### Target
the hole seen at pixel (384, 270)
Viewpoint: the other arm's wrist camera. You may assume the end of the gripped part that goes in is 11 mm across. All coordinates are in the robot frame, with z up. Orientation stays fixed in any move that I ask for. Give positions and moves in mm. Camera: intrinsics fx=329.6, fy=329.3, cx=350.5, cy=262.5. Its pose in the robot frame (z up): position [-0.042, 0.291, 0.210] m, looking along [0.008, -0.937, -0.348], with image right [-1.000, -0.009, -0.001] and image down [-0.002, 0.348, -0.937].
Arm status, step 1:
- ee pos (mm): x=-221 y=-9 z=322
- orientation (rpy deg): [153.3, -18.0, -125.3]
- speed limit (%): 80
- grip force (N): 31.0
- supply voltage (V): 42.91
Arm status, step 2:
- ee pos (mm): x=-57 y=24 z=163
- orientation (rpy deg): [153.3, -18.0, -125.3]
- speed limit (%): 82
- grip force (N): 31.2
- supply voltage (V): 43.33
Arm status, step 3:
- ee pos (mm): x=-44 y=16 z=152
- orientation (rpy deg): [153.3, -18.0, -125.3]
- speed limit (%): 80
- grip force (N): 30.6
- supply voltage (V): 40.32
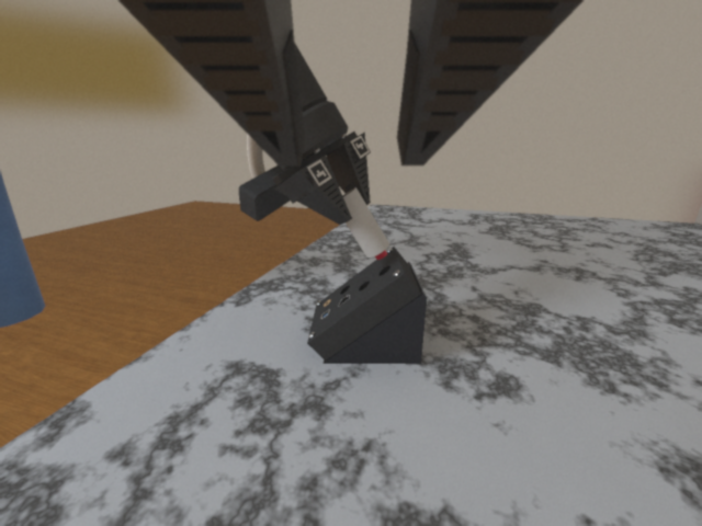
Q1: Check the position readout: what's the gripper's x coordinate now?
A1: -44 mm
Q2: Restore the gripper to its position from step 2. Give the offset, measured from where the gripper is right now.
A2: x=-13 y=8 z=11
